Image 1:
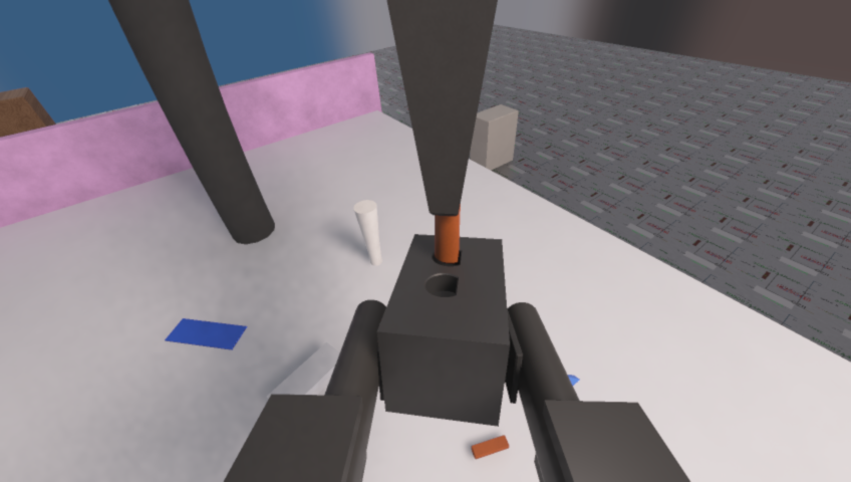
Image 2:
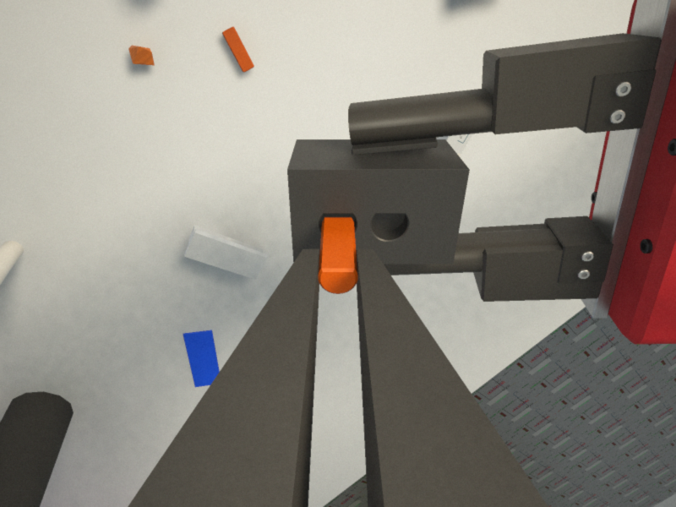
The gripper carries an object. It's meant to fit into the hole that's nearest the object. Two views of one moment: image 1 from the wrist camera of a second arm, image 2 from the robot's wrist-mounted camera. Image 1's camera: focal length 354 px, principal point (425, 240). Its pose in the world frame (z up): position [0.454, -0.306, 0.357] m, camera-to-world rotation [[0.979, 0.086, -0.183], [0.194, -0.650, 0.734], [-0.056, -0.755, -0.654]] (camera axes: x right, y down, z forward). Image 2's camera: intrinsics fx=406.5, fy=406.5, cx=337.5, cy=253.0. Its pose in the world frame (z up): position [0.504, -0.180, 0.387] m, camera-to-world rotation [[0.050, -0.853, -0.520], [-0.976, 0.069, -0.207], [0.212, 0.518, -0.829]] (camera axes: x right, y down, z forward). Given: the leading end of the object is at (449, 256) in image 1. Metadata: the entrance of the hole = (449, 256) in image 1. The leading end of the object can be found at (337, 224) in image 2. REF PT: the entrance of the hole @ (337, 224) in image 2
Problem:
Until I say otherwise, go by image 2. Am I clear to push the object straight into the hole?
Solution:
Yes. It's lined up and straight, so slide it straight in.
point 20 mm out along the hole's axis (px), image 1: (450, 207)
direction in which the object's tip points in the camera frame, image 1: [0.01, 0.88, 0.48]
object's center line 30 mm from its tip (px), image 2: (337, 273)
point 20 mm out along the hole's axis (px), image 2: (337, 254)
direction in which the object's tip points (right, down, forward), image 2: [0.00, -0.52, 0.85]
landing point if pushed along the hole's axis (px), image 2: (337, 224)
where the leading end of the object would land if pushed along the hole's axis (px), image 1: (449, 256)
